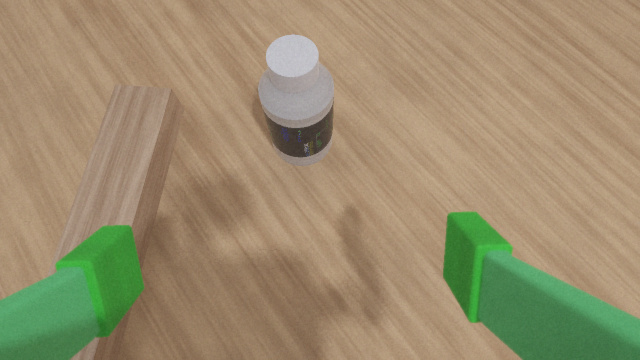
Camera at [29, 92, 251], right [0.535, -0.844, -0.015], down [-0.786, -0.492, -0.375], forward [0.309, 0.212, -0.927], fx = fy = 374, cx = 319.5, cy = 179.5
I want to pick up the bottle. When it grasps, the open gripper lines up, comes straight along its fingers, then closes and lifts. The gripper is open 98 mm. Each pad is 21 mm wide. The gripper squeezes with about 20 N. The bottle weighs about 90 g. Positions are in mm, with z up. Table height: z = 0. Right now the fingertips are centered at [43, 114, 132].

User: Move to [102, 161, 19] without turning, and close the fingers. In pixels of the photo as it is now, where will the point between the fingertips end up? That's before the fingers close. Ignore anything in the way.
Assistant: [296, 173]

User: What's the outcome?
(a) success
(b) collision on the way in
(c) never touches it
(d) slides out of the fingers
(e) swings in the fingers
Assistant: c

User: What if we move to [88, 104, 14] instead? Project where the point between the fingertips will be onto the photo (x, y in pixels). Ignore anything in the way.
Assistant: [359, 237]

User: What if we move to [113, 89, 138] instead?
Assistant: [462, 117]

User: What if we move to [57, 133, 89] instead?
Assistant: [281, 223]

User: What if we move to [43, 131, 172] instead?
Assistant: [213, 176]

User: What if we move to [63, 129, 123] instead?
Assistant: [291, 188]

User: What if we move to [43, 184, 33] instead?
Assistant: [209, 222]

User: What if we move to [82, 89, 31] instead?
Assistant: [378, 251]

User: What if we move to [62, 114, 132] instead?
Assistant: [323, 204]
